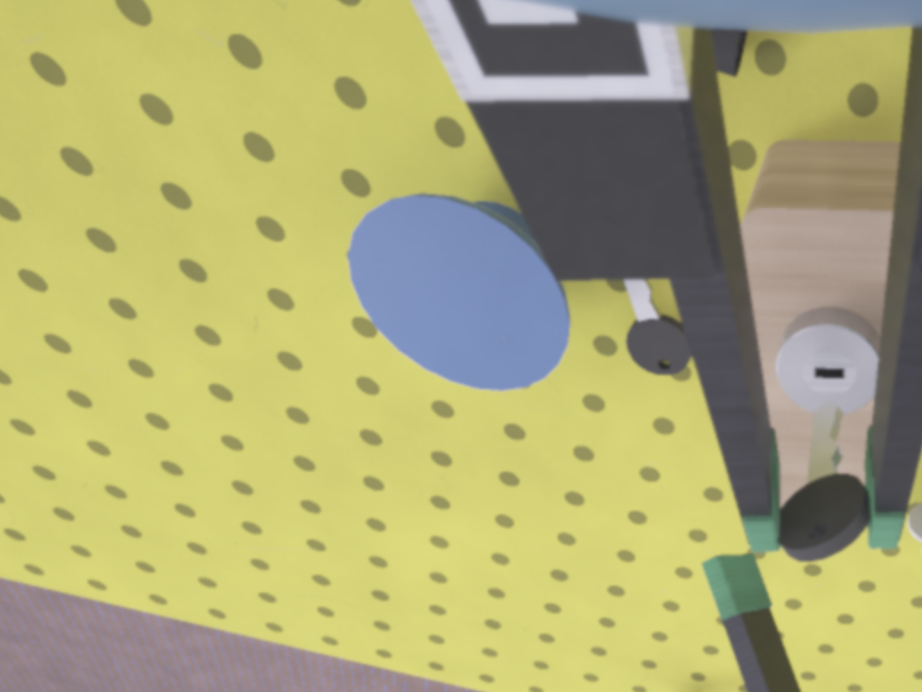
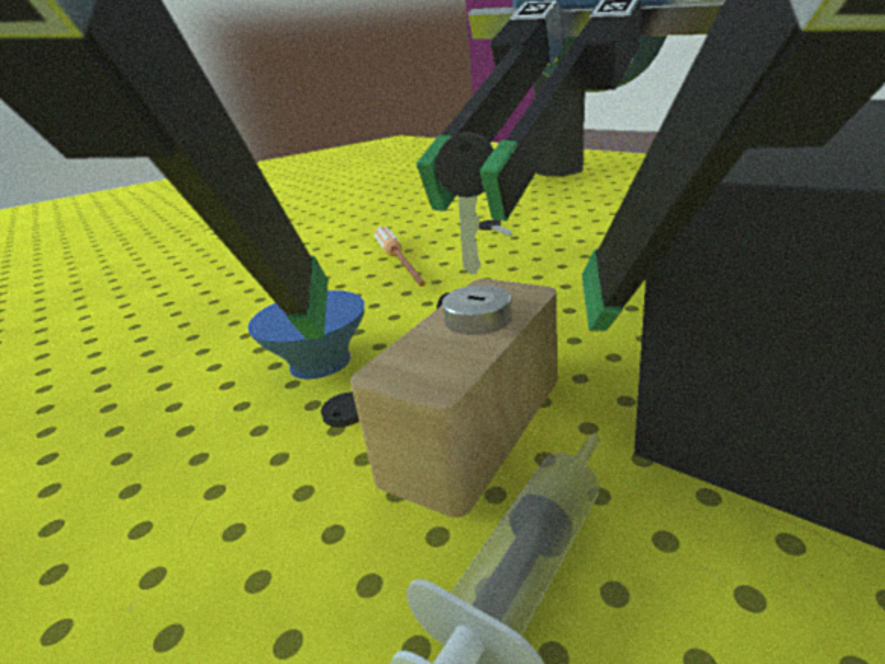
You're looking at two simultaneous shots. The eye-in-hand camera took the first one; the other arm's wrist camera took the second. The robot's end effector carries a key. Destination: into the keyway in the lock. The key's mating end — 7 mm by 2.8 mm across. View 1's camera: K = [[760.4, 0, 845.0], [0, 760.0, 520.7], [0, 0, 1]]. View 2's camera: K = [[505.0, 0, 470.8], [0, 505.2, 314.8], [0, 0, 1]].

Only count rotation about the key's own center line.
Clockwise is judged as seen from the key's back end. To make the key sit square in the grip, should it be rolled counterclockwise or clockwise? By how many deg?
27° clockwise
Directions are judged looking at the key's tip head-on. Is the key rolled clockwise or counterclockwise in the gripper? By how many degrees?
27° clockwise
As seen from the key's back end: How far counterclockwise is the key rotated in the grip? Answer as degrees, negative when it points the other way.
27
